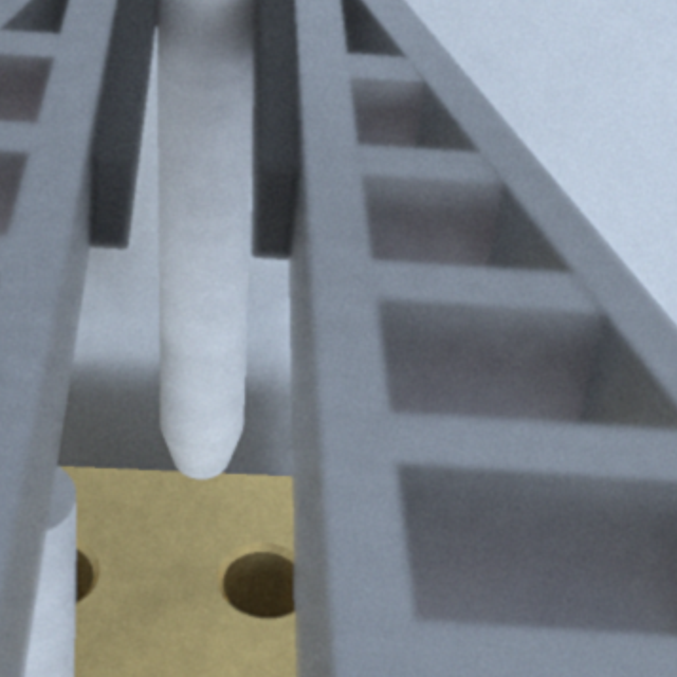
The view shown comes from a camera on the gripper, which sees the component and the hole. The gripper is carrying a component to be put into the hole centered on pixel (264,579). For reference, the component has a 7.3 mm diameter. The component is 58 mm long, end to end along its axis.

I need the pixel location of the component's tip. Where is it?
[201, 456]
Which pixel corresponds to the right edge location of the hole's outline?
[306, 583]
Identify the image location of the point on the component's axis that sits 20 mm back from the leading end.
[203, 290]
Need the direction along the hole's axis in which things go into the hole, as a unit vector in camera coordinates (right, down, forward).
[-0.06, 0.87, 0.49]
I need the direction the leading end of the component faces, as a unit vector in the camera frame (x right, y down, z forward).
[-0.02, 0.83, 0.55]
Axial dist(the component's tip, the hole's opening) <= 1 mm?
no
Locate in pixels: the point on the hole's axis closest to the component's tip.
[273, 494]
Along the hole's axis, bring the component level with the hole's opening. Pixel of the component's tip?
[195, 542]
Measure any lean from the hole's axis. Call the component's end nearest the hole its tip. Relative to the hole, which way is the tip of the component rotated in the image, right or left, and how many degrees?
Right, 2.0 degrees
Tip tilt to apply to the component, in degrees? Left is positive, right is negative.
+2.0°
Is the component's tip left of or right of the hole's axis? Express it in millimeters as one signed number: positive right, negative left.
-6.6
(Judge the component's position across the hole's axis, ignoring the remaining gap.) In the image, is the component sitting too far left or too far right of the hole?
Left
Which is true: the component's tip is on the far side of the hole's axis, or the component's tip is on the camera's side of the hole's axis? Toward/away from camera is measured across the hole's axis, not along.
far side
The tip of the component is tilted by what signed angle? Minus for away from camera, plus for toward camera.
-4.1°
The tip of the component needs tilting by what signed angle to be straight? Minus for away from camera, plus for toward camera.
+4.1°
